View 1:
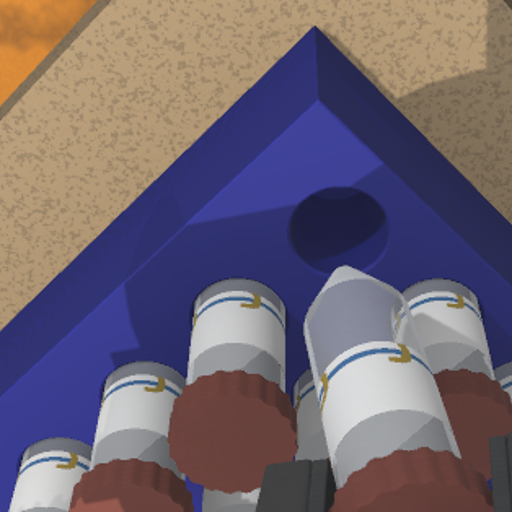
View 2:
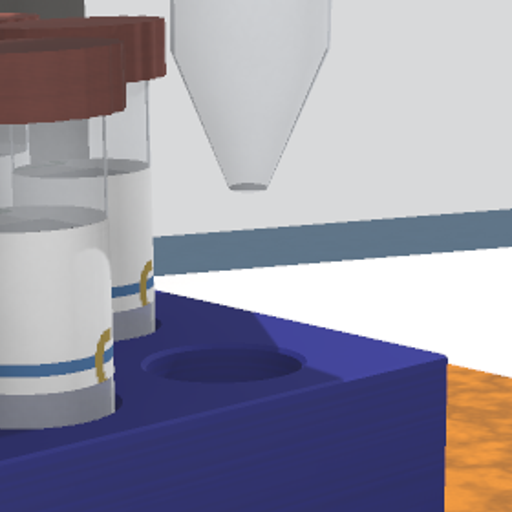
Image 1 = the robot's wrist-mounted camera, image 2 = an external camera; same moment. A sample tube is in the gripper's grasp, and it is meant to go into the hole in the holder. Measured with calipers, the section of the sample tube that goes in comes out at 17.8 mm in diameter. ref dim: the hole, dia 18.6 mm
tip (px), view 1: (344, 277)
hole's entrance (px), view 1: (339, 233)
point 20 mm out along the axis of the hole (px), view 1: (343, 290)
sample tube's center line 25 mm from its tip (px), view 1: (366, 356)
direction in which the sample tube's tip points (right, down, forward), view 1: [-0.18, -0.62, 0.76]
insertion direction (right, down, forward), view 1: [-0.08, -0.65, 0.76]
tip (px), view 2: (248, 187)
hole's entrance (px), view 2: (223, 362)
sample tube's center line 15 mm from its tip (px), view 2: (249, 57)
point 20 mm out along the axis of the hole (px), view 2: (221, 194)
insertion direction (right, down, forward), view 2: [0.05, 0.96, 0.28]
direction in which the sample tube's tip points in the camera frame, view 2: [0.04, 0.92, 0.38]
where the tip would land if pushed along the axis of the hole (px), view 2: (249, 362)
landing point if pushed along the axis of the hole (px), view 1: (340, 218)
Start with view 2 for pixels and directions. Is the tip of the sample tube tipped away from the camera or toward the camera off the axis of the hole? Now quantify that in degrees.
6 degrees away
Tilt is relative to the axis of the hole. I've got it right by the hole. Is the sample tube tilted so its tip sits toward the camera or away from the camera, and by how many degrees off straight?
Tip away from the camera, 6°
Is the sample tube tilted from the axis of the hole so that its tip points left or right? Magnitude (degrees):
1 degree left
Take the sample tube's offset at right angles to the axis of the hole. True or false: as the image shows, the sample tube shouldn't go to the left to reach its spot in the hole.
False
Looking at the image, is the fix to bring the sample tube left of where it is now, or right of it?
The fix is to bring it left.
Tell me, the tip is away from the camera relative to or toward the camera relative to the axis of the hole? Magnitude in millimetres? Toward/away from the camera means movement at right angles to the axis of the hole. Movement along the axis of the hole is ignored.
0.3 mm toward
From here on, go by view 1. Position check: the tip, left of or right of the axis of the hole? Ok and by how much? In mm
0.3 mm right
